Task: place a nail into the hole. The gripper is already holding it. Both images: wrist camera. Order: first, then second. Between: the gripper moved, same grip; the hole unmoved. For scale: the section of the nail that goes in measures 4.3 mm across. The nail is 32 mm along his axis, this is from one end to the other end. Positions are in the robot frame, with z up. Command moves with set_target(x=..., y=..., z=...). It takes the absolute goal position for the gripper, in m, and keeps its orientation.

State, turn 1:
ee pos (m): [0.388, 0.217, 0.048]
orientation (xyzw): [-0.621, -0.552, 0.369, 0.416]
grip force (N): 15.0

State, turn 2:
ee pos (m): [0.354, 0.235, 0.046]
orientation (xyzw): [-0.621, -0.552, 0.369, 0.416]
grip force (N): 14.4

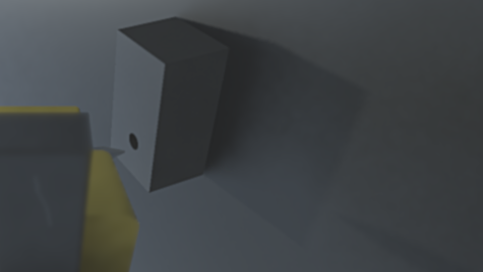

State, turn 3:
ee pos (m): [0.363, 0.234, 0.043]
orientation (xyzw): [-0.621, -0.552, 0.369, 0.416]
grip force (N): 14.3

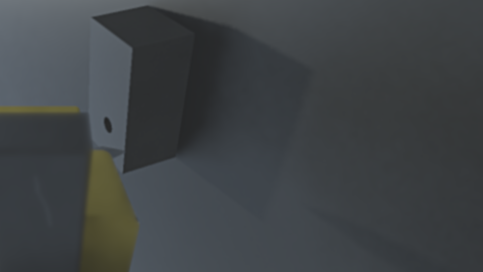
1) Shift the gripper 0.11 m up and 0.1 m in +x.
set_target(x=0.463, y=0.234, z=0.153)

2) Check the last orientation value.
[-0.621, -0.552, 0.369, 0.416]
